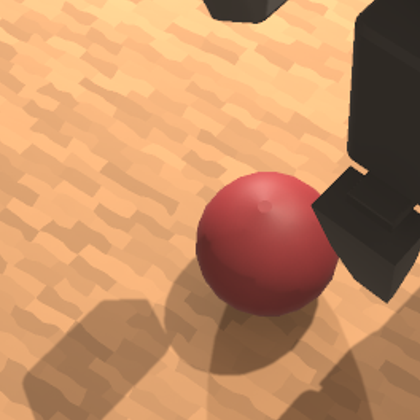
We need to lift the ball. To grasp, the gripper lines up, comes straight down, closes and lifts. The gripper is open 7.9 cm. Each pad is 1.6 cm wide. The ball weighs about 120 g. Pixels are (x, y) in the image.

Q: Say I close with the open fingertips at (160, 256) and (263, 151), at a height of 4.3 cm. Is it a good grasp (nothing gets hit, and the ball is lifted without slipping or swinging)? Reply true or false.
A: false
